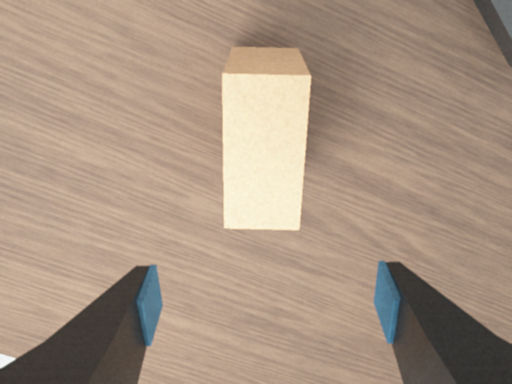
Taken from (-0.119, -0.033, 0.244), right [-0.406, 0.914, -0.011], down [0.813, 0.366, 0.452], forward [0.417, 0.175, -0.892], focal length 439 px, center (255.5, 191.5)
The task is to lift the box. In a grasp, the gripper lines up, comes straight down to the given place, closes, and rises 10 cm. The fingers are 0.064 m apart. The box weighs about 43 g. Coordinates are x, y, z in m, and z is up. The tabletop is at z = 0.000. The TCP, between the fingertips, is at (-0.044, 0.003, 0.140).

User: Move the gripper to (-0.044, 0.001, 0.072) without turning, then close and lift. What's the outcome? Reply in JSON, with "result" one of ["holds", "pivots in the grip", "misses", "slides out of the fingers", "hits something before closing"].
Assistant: {"result": "misses"}

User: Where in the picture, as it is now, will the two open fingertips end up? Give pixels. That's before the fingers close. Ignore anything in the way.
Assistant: (186, 183) and (333, 180)
